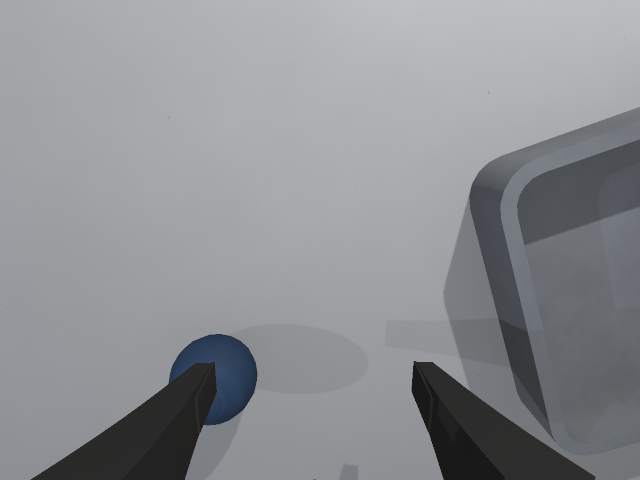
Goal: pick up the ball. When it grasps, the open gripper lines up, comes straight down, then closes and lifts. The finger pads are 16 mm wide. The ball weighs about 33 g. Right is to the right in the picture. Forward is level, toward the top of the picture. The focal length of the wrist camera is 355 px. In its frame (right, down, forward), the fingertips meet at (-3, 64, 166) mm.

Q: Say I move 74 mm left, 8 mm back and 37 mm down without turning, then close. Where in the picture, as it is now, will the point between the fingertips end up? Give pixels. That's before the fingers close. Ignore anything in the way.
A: (186, 349)

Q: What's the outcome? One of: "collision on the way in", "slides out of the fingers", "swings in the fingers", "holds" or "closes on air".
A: holds
